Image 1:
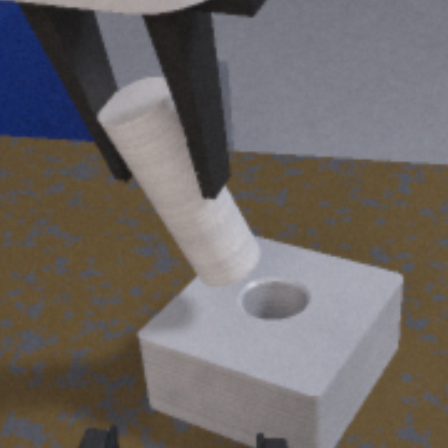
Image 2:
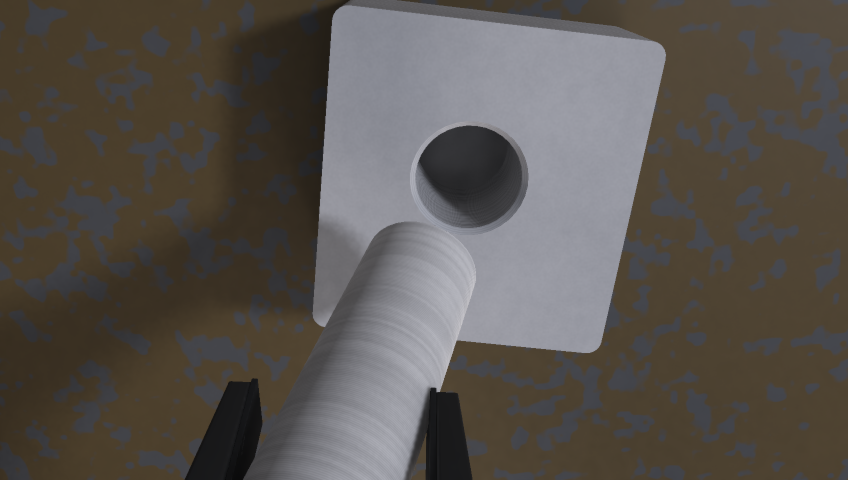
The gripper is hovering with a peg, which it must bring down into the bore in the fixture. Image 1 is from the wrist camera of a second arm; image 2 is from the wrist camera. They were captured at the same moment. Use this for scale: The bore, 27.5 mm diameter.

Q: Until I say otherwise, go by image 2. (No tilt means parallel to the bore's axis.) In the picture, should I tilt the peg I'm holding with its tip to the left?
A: Yes
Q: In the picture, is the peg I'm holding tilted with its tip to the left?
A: No
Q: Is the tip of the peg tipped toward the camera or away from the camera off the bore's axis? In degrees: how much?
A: 14° toward
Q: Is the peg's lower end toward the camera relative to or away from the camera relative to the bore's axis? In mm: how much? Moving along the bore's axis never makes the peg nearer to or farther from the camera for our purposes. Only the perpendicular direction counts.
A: 13.0 mm away
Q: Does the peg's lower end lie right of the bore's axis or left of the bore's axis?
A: left
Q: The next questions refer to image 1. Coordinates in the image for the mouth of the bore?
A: (274, 297)
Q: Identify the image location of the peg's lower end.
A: (229, 262)
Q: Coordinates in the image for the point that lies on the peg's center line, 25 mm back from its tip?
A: (201, 216)
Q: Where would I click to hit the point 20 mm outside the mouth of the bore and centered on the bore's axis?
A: (272, 257)
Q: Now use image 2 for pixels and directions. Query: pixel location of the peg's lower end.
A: (420, 268)
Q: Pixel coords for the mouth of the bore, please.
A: (469, 179)
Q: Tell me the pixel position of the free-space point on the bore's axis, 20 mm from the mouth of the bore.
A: (474, 204)
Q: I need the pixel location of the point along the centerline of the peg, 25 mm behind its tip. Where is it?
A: (389, 341)
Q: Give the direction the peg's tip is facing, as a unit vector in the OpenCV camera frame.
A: [0.26, -0.58, 0.77]
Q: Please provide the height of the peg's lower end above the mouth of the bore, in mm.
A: 23.9
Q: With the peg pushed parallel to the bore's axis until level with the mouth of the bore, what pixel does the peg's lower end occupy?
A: (421, 231)
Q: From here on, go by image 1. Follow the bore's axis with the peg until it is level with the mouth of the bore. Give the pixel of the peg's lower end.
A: (233, 311)
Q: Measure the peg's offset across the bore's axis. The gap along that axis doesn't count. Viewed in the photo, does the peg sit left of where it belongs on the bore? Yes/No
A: Yes
